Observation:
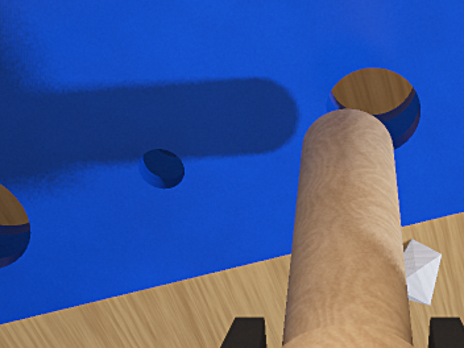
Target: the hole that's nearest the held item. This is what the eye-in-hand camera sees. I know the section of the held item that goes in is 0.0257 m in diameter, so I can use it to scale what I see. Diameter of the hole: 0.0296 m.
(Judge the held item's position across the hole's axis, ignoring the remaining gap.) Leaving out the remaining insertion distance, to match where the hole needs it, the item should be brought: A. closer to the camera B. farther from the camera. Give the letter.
B
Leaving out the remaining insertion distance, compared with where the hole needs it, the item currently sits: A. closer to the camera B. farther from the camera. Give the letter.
A
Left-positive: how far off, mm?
7.7 mm
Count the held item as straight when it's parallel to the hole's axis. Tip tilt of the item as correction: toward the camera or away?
As correction, the tip should be tilted 2° toward the camera.
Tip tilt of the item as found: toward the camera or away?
As found, the tip is tilted 2° away from the camera.
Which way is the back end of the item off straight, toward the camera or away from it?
Toward the camera, by 2°.
